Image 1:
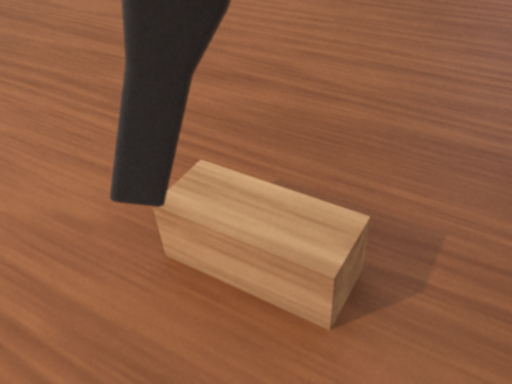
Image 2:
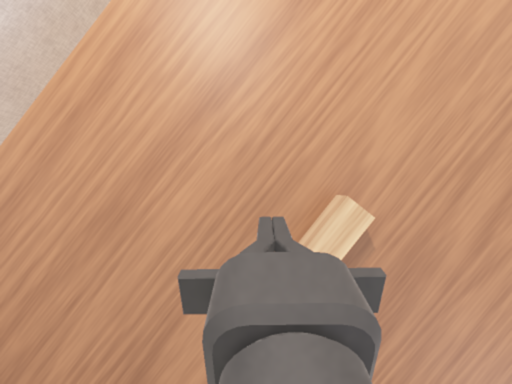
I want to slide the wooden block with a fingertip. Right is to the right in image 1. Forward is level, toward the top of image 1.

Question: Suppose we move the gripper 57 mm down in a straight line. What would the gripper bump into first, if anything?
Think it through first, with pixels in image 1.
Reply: Path of the gripper's tip: (139, 176) to (182, 330)
Height above the table: 117 mm to 60 mm
Nothing is in the way.
Answer: Nothing
